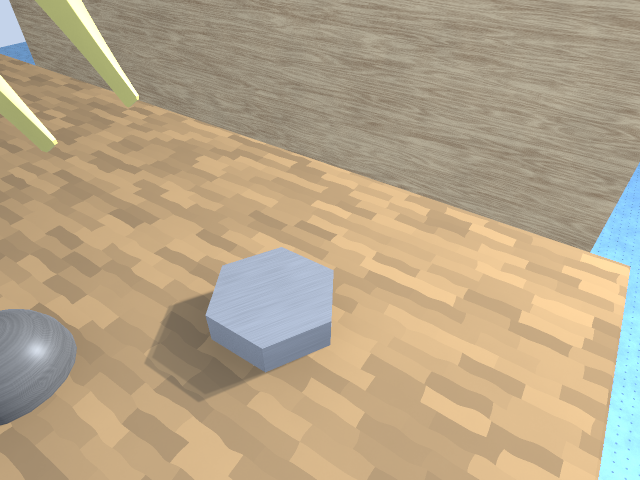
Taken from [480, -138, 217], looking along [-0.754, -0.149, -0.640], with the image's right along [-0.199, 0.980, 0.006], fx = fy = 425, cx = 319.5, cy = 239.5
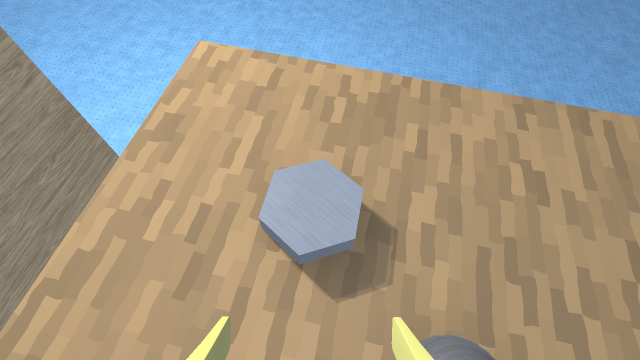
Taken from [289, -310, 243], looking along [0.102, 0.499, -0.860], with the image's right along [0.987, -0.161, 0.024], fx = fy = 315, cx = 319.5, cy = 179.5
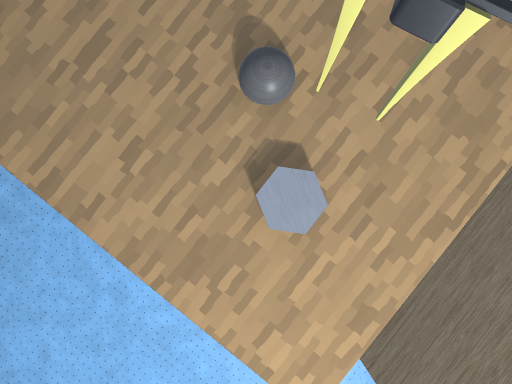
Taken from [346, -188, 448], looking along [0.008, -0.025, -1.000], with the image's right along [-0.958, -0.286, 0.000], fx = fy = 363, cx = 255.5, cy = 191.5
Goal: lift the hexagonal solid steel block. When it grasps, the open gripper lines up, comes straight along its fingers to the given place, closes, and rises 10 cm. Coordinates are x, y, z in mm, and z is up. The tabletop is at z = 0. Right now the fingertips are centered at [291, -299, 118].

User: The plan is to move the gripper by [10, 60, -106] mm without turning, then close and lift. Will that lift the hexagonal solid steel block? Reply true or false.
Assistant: false

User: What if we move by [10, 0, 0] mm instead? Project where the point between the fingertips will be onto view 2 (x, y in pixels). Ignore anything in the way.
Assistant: [338, 326]

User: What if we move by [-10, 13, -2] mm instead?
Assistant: [280, 299]
